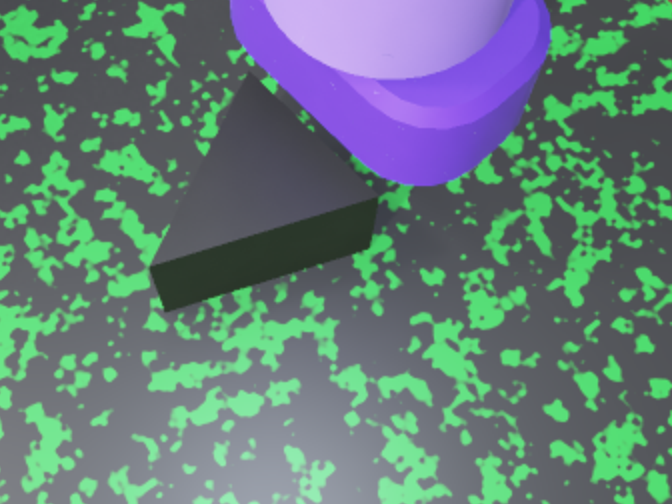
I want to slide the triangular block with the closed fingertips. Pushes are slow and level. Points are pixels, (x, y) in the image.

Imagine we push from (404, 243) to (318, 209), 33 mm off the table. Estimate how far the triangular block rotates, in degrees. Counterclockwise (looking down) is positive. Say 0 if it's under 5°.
25
